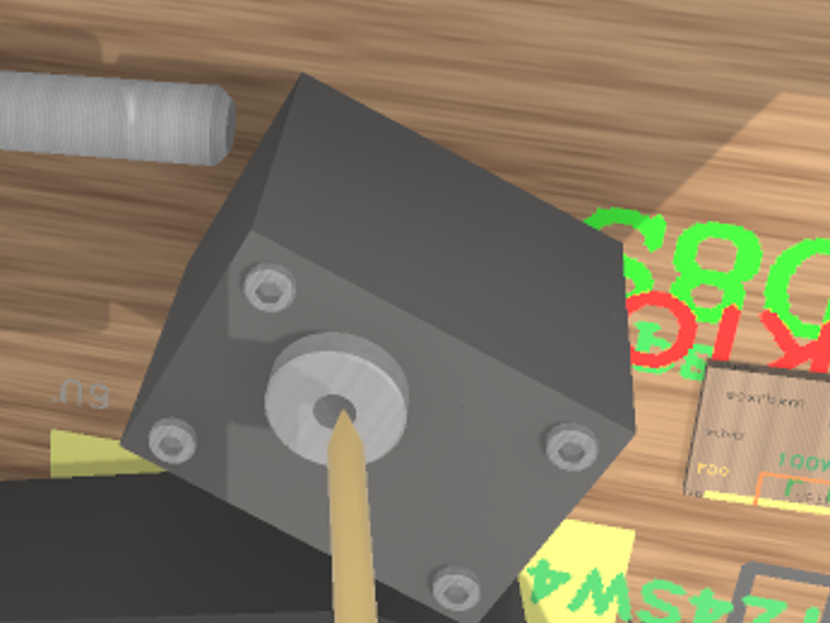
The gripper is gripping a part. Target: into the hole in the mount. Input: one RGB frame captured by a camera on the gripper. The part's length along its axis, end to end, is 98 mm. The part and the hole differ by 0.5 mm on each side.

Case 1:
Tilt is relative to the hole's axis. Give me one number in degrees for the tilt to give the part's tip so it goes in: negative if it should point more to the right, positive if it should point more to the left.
-9°
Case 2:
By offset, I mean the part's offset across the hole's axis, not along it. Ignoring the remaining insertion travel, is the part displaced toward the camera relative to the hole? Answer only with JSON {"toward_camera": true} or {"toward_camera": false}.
{"toward_camera": true}
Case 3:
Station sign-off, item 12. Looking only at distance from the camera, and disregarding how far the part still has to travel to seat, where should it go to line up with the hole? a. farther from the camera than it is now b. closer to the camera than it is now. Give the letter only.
a
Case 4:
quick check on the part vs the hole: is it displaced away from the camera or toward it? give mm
toward the camera, 3.2 mm
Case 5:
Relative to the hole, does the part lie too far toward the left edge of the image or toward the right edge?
It lies too far toward the right edge.
